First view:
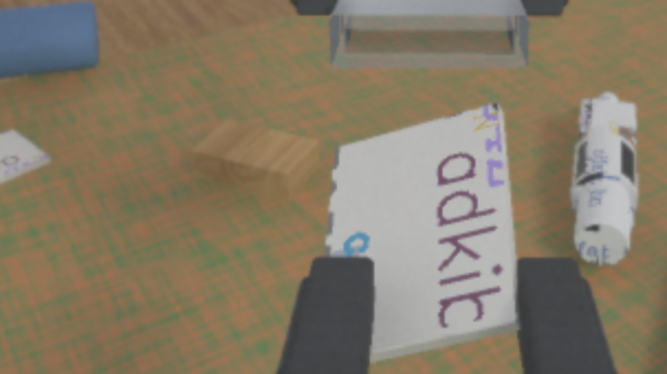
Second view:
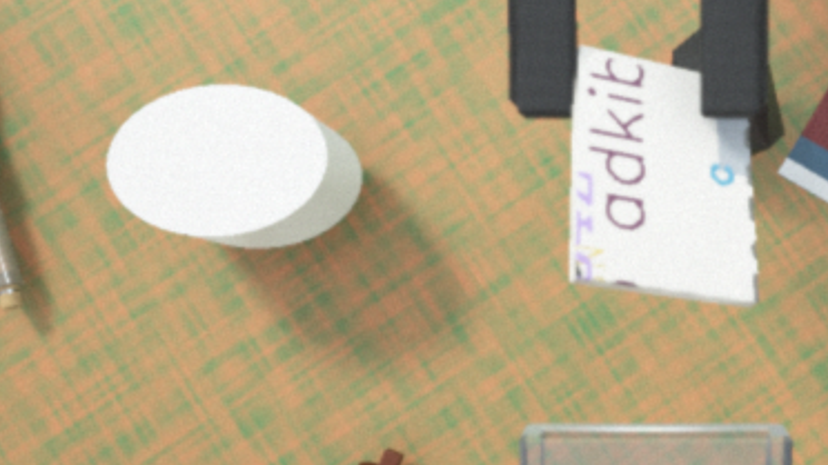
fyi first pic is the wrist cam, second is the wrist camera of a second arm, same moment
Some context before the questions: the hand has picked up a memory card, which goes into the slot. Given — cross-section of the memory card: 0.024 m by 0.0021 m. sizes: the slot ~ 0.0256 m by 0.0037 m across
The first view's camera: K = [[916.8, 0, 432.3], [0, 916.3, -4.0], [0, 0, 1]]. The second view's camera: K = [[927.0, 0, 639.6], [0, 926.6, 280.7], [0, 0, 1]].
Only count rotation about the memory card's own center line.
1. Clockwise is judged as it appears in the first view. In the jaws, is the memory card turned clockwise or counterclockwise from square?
Counterclockwise
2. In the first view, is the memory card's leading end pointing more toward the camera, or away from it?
Away
